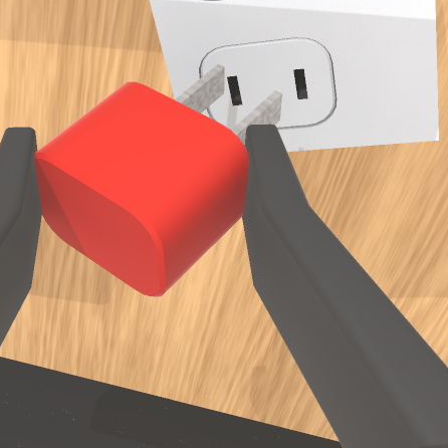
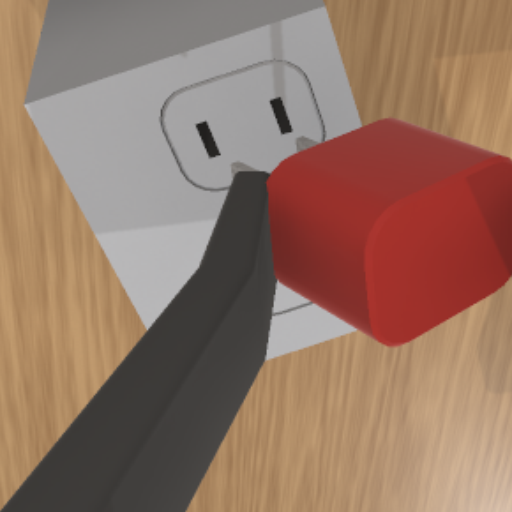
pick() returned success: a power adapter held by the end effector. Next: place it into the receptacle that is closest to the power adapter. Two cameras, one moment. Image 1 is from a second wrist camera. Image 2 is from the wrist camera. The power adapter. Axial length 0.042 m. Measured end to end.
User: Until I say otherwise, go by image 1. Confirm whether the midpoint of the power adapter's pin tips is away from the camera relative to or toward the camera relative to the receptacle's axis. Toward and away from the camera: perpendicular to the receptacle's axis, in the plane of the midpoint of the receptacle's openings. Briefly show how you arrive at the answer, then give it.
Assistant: Image 1: tip at [250, 90], receptacle at [267, 87]
Image 2: tip at [268, 167], receptacle at [244, 128]
Let g be the gap along the axis, d the offset away from image 1's camera, and s the offset to the right in image 1
s ≈ -3.1 mm
In image 1 it looks 0.9 mm out along the axis: 0.55 g + 0.84 d + 0.01 s = 0.9
In image 2 it looks 6.8 mm out along the axis: 0.47 g - 0.88 d - 0.09 s = 6.8
Solving: g = 7.2 mm, d = -3.6 mm
=> toward
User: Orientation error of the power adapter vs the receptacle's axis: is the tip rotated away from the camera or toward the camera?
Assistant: toward
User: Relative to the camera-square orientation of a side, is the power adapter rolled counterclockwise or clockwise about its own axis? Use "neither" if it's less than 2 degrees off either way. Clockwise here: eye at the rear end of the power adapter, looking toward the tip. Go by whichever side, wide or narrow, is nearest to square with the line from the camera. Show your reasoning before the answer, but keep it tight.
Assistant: Across its tip, its midline runs from [219, 76] to [282, 106]
Square to the camera, that would run from [224, 61] to [275, 119]
So it's rolled about 34° counterclockwise
=> counterclockwise
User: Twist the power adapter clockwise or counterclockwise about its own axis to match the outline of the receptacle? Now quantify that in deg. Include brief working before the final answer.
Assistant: Across its tip, its midline runs from [219, 76] to [282, 106]
Matched to the receptacle, that would run from [219, 83] to [282, 98]
So it's rolled about 13° clockwise
=> 13 degrees counterclockwise
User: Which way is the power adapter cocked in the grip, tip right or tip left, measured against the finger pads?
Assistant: right
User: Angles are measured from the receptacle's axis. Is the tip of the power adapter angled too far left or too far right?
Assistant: Too far right
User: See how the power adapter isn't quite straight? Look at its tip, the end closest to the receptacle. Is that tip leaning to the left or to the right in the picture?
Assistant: Right
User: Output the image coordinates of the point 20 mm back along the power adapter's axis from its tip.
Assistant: [180, 151]
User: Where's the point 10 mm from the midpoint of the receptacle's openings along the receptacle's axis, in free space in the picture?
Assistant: [263, 117]
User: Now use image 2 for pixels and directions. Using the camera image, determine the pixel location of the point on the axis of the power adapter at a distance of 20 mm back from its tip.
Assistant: [347, 203]
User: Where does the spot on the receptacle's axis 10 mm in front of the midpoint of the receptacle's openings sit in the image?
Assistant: [249, 157]
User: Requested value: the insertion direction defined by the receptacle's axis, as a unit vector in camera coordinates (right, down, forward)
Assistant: [-0.19, -0.56, 0.81]
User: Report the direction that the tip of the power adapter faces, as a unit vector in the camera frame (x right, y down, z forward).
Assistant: [-0.65, -0.32, 0.69]
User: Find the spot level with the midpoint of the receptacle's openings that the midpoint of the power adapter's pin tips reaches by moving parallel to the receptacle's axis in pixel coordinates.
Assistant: [264, 145]
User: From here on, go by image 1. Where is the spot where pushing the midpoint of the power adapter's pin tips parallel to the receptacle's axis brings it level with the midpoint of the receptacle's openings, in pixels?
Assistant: [253, 70]
